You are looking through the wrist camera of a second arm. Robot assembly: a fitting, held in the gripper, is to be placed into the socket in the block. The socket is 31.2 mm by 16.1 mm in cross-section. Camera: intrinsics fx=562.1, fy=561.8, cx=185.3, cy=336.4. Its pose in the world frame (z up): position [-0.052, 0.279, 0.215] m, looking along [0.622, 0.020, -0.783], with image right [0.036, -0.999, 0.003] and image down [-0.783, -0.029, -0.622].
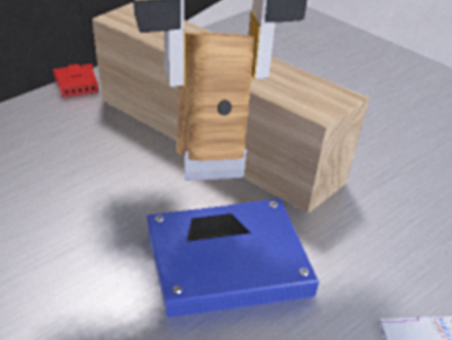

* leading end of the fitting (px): (208, 175)
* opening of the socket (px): (215, 226)
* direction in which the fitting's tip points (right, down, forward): [-0.05, 0.86, 0.51]
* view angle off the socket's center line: 49.7°
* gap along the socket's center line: 26 mm
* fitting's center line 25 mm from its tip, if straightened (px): (210, 122)
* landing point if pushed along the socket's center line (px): (206, 221)
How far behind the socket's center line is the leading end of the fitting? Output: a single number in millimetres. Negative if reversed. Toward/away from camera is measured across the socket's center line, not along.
3
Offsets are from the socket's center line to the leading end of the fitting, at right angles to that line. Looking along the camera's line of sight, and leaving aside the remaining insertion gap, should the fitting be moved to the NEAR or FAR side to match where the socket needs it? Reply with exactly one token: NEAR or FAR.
NEAR
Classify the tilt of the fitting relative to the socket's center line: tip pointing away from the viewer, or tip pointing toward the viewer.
toward
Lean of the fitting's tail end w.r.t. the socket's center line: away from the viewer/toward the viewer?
away
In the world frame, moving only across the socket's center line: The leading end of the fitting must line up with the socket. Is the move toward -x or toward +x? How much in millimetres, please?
3 mm -x
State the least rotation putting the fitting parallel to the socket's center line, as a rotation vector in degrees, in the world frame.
[-2, -21, 0]
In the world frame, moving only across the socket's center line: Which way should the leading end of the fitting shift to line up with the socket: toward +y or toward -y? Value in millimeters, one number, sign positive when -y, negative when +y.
4
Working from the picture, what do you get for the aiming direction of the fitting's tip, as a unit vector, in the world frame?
[-0.36, 0.03, -0.93]
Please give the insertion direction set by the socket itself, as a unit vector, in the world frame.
[0.00, 0.00, -1.00]
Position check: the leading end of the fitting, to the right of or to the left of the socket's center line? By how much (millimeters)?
4 mm left
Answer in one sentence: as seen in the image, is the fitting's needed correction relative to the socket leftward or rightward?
Its needed correction is rightward.
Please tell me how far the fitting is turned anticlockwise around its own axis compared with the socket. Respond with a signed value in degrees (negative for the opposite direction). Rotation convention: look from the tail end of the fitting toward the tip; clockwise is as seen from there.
9.4
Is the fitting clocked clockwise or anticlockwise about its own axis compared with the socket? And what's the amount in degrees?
9.4° anticlockwise
